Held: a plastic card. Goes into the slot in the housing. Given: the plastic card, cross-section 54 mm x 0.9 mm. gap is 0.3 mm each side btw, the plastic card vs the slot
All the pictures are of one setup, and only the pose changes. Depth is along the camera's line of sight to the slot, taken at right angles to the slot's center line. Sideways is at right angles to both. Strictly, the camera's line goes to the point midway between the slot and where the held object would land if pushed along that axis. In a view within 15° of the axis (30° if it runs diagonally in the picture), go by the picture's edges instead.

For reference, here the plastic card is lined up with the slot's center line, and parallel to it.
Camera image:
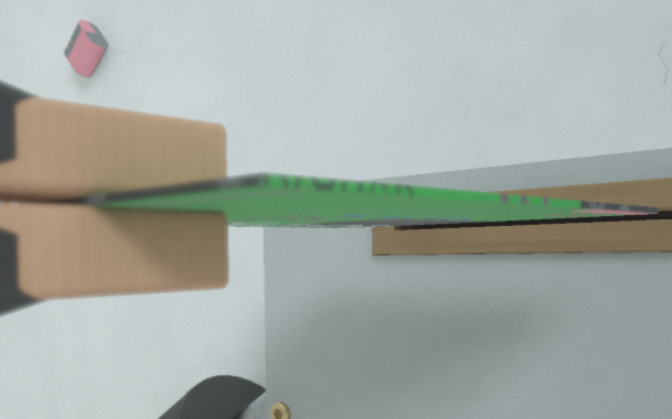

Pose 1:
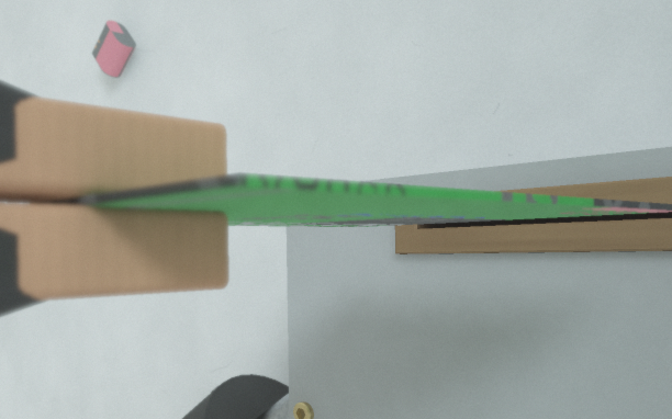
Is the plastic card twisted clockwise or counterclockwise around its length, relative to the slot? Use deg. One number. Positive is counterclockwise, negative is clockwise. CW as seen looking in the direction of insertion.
0.0
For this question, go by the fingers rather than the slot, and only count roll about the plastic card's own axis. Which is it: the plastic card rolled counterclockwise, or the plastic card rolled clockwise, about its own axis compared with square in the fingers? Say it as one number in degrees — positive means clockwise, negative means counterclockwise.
0.0
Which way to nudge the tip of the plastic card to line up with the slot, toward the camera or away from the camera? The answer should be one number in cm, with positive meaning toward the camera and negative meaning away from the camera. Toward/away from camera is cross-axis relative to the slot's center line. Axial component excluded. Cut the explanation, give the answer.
0.00
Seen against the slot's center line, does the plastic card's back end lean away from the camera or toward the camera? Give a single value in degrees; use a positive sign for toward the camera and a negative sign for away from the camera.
-0.1
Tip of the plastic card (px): (492, 218)
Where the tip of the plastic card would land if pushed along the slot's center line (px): (547, 219)
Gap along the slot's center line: 2.00 cm

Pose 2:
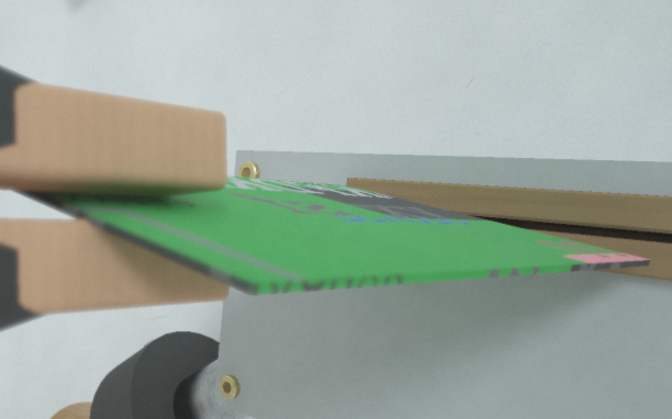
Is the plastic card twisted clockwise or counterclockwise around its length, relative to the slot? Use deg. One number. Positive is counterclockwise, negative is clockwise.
-8.2
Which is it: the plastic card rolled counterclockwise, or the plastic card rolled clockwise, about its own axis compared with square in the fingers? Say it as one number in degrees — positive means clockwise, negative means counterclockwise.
16.5
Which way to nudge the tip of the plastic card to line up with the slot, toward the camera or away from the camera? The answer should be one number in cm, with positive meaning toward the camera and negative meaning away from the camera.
0.35
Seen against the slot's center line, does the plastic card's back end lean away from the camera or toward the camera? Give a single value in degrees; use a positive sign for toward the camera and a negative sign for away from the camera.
0.0
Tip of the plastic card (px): (473, 219)
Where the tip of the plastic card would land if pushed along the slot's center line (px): (481, 219)
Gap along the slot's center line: 0.31 cm

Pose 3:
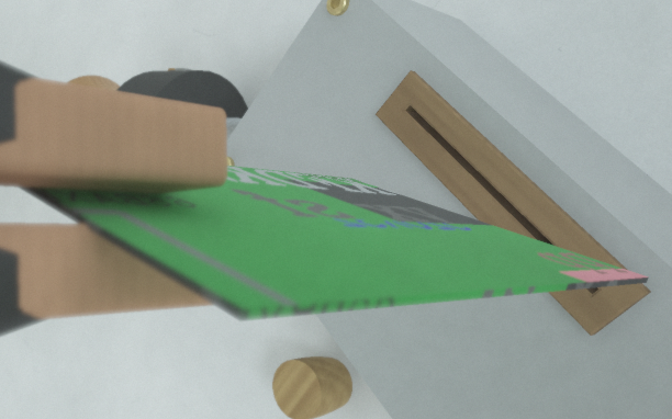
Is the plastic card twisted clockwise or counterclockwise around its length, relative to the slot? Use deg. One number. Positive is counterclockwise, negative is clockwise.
26.6
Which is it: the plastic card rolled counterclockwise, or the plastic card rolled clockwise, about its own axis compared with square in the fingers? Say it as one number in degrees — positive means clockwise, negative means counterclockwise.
20.9
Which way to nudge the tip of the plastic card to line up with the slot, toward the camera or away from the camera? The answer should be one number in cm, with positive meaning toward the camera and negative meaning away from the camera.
-0.89
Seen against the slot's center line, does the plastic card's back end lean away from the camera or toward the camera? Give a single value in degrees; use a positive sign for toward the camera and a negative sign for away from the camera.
-0.5
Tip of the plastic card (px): (476, 222)
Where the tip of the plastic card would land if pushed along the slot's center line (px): (533, 224)
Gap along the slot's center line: 2.35 cm

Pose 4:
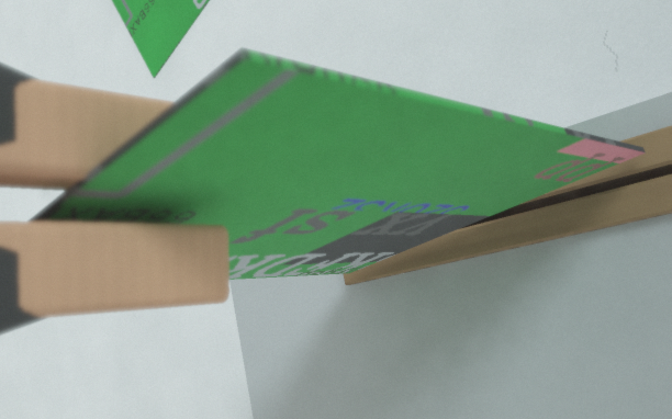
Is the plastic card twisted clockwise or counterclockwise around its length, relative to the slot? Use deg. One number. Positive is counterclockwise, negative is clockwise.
7.6
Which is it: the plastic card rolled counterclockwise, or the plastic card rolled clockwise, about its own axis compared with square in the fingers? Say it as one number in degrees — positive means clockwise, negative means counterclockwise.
-19.6
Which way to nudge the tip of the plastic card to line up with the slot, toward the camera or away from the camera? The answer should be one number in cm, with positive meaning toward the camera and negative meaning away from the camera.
0.24
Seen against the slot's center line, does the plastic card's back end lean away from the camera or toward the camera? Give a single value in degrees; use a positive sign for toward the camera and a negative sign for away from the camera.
0.0
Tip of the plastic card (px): (473, 220)
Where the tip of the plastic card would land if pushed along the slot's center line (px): (479, 220)
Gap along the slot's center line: 0.20 cm

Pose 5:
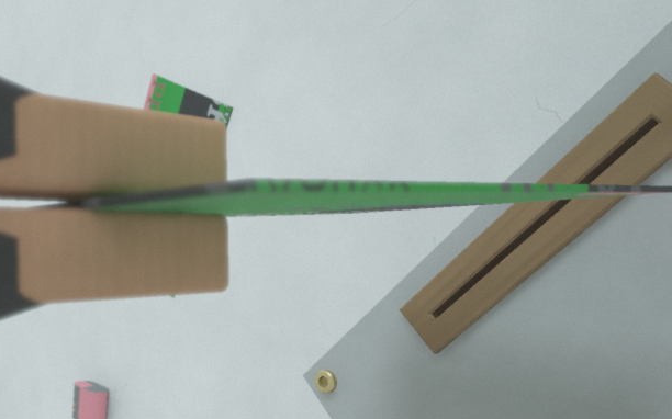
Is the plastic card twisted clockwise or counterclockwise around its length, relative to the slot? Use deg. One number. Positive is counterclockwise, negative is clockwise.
-41.5
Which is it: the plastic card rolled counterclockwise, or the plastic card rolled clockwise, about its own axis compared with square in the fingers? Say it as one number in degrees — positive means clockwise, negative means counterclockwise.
0.0
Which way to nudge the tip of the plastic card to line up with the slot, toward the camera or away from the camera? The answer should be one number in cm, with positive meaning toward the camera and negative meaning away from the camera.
-0.13
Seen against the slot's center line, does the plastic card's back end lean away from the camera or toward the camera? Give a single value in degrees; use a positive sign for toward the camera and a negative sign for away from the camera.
-1.5
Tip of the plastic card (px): (484, 202)
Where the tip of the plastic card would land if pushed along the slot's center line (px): (539, 206)
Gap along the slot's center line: 2.26 cm

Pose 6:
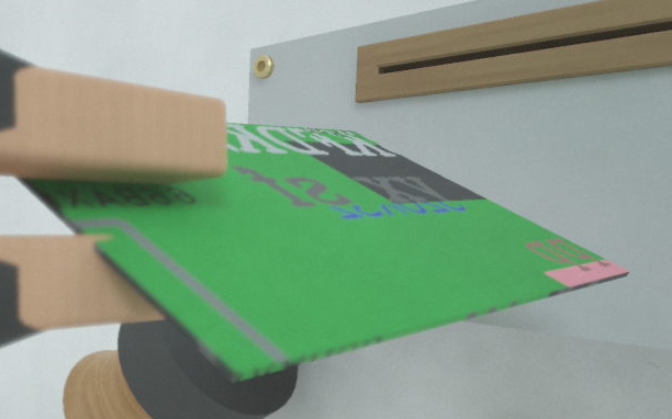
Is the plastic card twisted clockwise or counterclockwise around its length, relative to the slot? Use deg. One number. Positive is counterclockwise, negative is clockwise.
-26.7
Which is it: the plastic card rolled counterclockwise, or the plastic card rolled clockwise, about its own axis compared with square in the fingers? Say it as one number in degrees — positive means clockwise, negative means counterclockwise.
30.8
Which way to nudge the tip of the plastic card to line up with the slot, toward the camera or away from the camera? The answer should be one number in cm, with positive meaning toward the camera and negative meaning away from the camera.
-1.07
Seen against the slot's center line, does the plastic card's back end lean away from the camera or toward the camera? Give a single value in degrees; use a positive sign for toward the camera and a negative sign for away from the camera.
1.3
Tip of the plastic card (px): (471, 193)
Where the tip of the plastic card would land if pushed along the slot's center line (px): (510, 196)
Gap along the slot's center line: 1.53 cm

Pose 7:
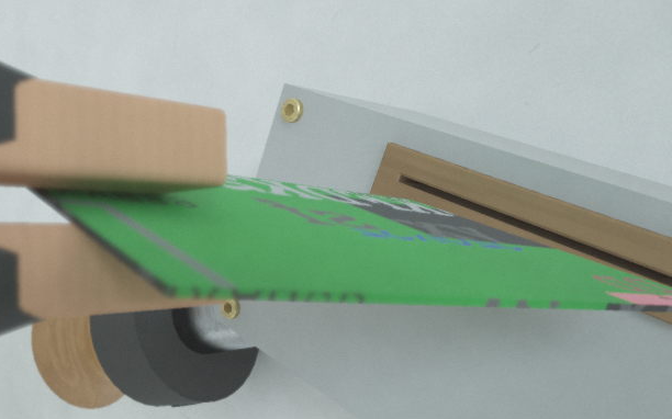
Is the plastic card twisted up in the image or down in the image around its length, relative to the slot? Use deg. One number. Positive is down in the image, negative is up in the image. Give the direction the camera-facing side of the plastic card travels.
-4.1
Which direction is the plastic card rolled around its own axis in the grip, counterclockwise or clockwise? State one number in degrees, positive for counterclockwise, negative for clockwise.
-19.4
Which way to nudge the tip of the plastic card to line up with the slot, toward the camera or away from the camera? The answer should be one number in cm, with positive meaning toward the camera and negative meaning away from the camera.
-0.72
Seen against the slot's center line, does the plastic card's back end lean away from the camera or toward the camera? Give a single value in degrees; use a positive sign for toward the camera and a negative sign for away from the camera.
-9.2
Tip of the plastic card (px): (538, 245)
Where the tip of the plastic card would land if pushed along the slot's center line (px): (568, 245)
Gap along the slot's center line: 1.18 cm
